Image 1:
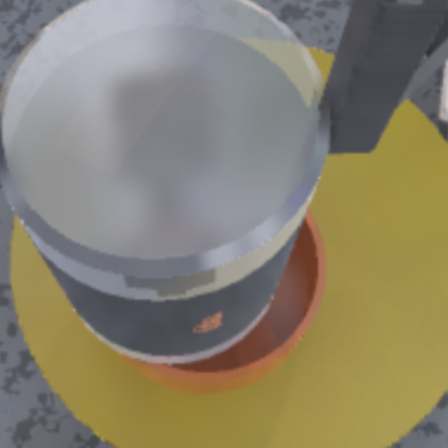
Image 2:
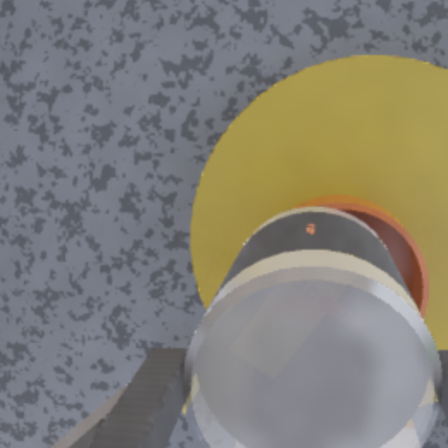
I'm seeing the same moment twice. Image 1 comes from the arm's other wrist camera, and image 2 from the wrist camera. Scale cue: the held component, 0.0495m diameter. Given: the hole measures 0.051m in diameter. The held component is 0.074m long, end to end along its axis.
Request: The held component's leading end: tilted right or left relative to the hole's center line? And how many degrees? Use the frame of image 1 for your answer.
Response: 0 degrees

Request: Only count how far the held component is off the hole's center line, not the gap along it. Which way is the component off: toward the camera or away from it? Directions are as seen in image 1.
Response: Away from the camera, 1 mm.
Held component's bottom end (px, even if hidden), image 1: [172, 259]
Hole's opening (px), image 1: [207, 263]
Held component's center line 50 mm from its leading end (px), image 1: [164, 175]
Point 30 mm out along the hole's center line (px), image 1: [211, 218]
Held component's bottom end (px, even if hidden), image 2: [314, 287]
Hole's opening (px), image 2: [340, 292]
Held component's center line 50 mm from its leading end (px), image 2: [313, 349]
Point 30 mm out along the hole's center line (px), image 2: [345, 324]
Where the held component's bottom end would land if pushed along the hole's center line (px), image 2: [314, 286]
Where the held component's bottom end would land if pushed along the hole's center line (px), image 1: [172, 259]
